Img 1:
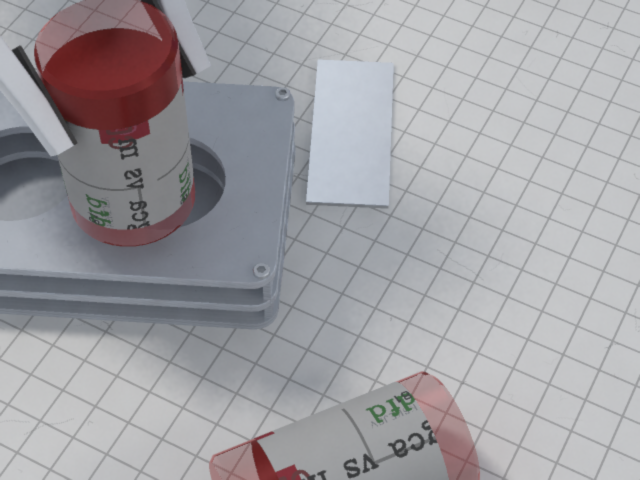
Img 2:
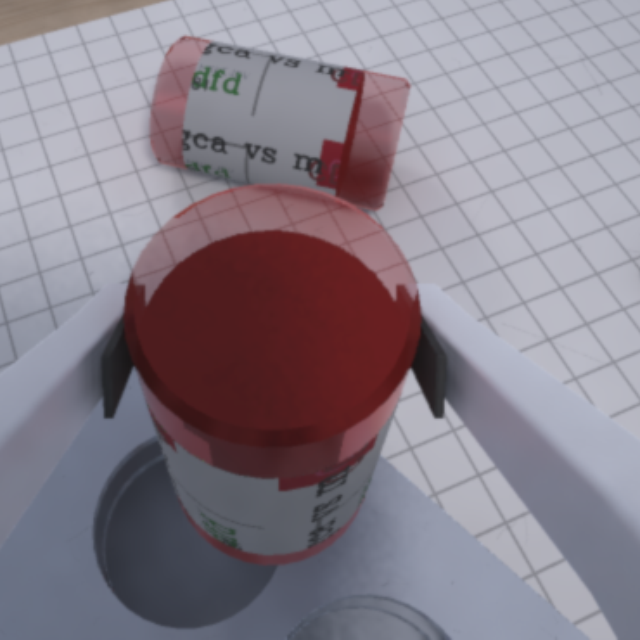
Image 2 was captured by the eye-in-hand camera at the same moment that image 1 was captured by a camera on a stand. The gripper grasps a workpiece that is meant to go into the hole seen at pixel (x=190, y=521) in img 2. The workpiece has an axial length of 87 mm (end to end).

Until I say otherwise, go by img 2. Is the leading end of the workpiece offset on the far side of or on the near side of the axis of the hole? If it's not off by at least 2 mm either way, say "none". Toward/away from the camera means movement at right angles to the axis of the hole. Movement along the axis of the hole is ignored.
far side
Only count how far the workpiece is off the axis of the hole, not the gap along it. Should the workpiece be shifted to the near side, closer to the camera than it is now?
Yes
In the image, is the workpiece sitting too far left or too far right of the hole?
Right
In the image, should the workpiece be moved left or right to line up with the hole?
Left
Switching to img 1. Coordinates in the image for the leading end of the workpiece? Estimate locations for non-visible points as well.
[133, 199]
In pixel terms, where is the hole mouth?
[164, 180]
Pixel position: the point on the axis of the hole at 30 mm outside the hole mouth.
[157, 133]
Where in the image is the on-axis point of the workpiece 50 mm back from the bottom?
[118, 114]
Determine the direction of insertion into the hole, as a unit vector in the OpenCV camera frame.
[0.00, 0.59, 0.81]
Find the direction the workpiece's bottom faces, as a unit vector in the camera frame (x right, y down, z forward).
[-0.01, 0.59, 0.81]
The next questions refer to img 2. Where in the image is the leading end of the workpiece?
[270, 463]
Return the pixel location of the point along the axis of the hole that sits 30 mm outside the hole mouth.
[180, 488]
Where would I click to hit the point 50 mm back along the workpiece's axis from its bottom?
[271, 385]
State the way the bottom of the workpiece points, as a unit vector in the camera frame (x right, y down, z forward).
[0.01, 0.56, 0.83]
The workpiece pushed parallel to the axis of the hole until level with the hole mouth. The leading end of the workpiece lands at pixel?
[270, 481]
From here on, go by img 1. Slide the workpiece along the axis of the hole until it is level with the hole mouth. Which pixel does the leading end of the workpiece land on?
[137, 222]
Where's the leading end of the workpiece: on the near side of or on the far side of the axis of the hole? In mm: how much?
near side, 19.0 mm
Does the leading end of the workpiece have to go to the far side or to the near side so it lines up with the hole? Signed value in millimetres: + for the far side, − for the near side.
19.0
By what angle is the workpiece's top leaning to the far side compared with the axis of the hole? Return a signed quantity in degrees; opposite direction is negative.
0
